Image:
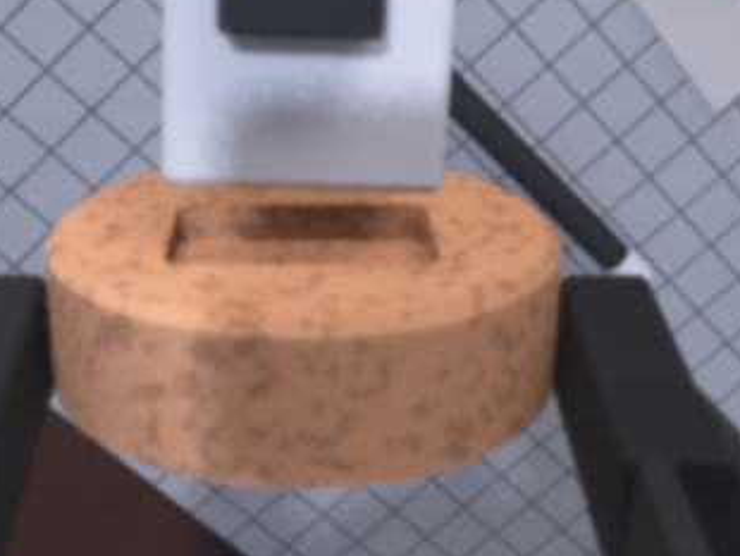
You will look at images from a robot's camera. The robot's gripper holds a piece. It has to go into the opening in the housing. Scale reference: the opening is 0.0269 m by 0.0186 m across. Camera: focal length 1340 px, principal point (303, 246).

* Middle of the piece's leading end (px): (300, 172)
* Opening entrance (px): (302, 232)
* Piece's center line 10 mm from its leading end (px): (304, 70)
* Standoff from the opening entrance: 7.3 mm
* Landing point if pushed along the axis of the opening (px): (300, 242)
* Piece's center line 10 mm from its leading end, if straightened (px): (300, 72)
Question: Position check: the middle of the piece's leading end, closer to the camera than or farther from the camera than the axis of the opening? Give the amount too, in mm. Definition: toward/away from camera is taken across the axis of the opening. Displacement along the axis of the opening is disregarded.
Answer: Closer, 2.9 mm
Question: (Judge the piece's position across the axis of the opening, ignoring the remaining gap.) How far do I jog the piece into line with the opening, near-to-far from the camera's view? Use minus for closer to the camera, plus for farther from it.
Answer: +2.9 mm
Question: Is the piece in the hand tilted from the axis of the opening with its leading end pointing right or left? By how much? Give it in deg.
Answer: Left, 2°
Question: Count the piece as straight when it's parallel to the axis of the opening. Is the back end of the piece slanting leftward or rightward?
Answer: It slants rightward.
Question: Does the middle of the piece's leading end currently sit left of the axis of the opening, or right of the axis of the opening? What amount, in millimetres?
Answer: Left, 0.2 mm
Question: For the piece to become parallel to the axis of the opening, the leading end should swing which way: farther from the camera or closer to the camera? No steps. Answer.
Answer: Farther
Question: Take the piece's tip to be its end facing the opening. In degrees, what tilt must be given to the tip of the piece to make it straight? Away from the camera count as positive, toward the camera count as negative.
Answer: +5°
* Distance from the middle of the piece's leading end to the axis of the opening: 2.9 mm
